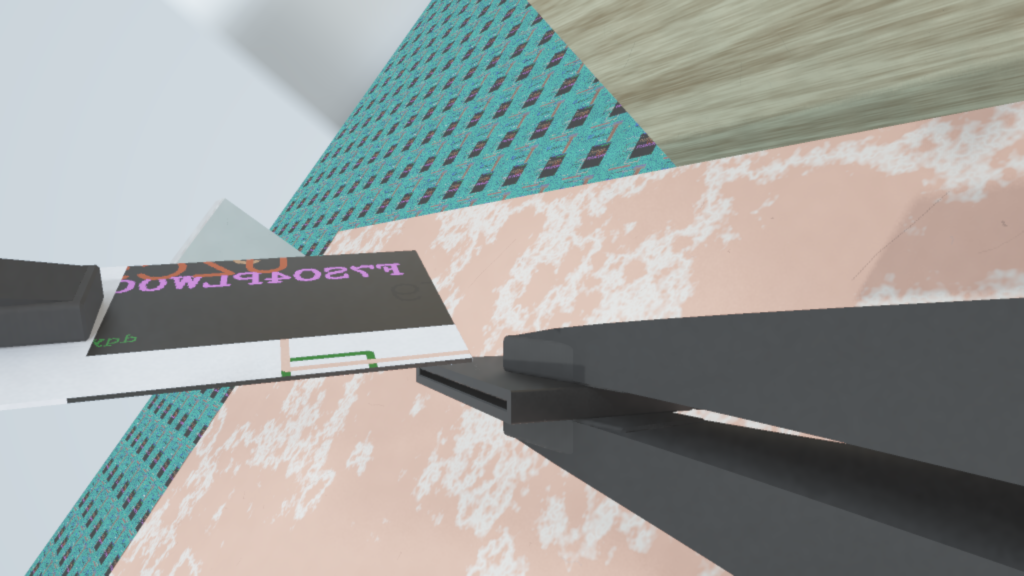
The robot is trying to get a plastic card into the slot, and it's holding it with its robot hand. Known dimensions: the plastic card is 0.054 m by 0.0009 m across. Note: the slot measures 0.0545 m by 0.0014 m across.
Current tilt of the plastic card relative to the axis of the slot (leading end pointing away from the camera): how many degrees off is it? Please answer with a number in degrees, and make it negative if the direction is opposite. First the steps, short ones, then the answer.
If it were straight, the plastic card would be seen about 73° from end-on
It's seen about 79° from end-on
Its rear end leans 79 - 73 = 6° further from the camera, so its leading end points nearer to the camera
Final answer: -6
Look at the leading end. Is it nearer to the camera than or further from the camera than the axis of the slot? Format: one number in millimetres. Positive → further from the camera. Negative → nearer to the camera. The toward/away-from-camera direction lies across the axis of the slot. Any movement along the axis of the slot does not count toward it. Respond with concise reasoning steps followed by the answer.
Leading end at (440, 297), slot at (454, 385)
Gap along the axis ≈ 1.9 mm
Pushed straight in, it lands at (449, 297)
Its miss has a component of 3.7 px further from the camera
Scale that way ≈ 1.53 px/mm
Offset = 3.7 / 1.53 = 2.4 mm
Final answer: 2.4
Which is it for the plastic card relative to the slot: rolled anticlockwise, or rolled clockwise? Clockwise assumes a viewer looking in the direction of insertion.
Clockwise
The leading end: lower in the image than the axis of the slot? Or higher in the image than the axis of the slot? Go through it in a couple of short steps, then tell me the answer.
Leading end at (440, 297), slot at (454, 385)
Gap along the axis ≈ 1.9 mm
Pushed straight in, it lands at (449, 297)
Its miss has a component of 88.6 px toward the top of the picture
Scale that way ≈ 4.99 px/mm
Offset = 88.6 / 4.99 = 17.8 mm
Final answer: Higher
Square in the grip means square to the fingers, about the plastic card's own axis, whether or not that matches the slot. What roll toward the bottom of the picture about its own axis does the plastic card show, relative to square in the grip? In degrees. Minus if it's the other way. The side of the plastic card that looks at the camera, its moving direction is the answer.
0
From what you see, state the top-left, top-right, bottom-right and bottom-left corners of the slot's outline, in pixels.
(419, 368), (504, 400), (504, 409), (419, 374)
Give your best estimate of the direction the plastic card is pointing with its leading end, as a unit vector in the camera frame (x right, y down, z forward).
[0.95, -0.07, 0.29]
